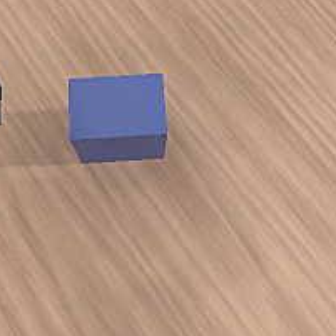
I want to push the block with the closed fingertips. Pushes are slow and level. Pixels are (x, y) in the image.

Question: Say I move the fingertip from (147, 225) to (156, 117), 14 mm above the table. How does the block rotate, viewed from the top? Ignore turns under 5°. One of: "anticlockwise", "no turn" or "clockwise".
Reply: anticlockwise
